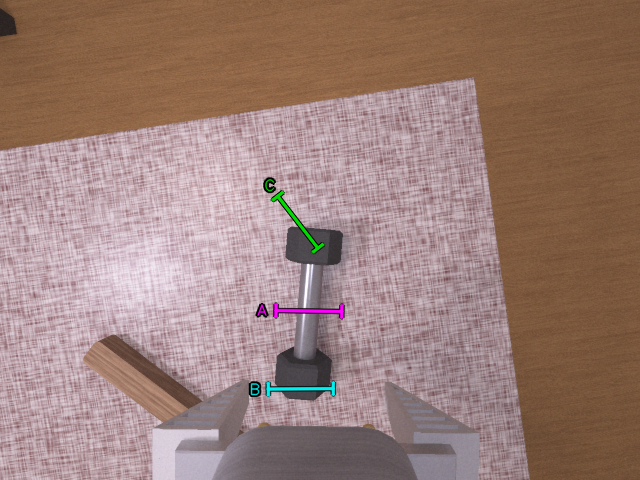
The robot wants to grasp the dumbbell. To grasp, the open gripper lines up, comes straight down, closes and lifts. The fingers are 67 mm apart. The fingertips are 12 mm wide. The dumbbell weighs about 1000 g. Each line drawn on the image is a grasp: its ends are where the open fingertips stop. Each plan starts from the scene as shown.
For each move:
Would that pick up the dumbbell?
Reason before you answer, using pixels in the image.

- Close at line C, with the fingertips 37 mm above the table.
Open fingertips: (277, 196) and (317, 248)
Way in: a finger hits the dumbbell at (315, 255).
Answer: No

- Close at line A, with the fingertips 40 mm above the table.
Open fingertips: (276, 310) and (341, 311)
Way in: clear.
Between the pads: nothing. They close 3 mm short of it.
Answer: No
